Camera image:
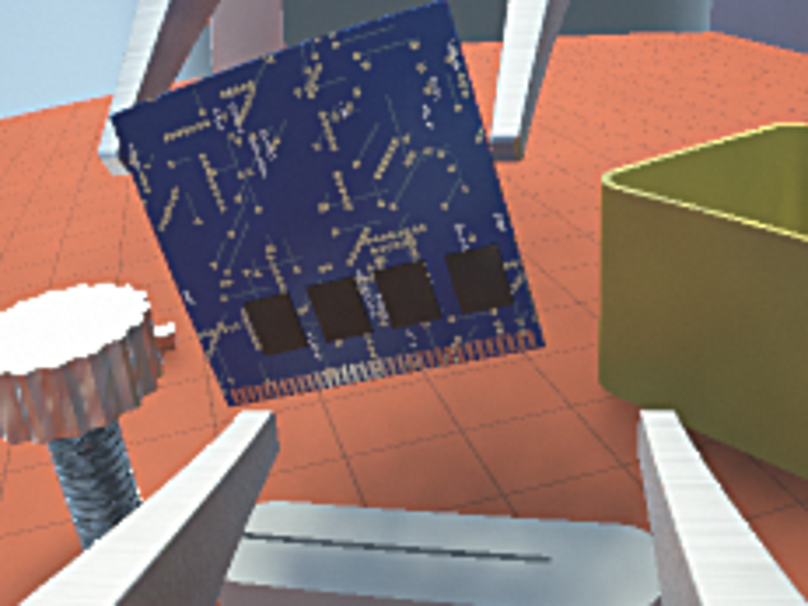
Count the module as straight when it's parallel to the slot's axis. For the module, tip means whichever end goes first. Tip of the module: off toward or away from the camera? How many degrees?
Toward, 5°

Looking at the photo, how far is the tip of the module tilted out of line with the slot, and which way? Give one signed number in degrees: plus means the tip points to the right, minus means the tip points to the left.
13°

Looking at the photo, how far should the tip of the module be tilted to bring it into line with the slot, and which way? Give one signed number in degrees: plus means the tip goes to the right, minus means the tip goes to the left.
-13°

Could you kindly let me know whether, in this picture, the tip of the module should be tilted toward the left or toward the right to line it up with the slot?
The tip should be tilted toward the left.

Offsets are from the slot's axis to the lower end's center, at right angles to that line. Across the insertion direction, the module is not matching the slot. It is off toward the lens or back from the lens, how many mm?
Back from the lens, 7.2 mm.

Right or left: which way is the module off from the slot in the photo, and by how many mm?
Right, 2.1 mm

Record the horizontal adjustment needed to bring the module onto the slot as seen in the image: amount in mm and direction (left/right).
2.1 mm left

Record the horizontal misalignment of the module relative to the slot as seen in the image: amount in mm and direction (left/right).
2.1 mm right
